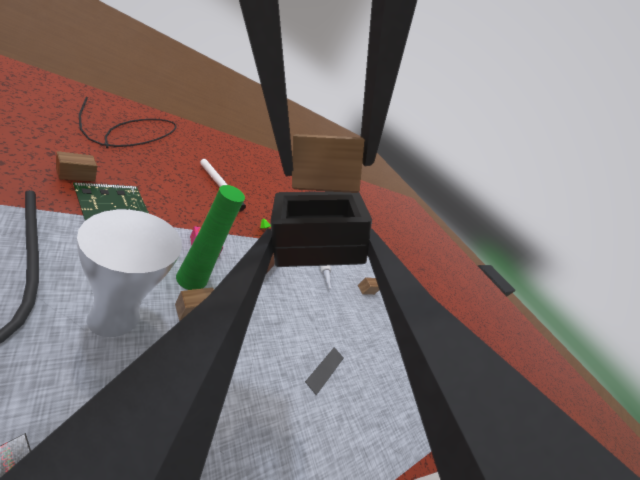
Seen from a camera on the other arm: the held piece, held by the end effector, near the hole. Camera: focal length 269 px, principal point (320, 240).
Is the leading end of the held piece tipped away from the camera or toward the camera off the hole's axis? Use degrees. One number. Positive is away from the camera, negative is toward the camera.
-18

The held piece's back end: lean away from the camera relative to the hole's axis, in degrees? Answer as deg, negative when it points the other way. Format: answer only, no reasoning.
18

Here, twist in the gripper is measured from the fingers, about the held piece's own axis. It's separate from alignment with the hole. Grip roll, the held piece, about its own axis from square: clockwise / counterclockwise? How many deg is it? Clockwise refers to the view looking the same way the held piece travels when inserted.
clockwise, 13°

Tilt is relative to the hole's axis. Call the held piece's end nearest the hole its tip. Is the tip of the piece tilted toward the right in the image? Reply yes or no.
no

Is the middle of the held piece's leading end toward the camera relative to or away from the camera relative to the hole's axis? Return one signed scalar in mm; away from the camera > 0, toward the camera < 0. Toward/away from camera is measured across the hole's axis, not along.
-7

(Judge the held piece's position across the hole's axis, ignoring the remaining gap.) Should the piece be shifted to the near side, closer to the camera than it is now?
No

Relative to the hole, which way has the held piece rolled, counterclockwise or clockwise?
clockwise

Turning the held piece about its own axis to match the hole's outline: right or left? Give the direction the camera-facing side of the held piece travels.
right

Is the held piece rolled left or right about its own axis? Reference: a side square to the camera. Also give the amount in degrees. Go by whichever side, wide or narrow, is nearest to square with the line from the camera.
left, 1°
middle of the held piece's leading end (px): (325, 189)
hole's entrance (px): (319, 205)
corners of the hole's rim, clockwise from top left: (287, 197), (348, 195), (356, 215), (285, 216)
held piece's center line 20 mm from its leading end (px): (328, 141)
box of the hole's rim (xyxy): [285, 195, 356, 216]
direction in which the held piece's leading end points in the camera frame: [-0.05, 0.96, 0.26]
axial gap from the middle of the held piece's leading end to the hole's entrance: 11 mm
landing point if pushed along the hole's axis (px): (325, 211)
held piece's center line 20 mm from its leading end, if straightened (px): (327, 142)
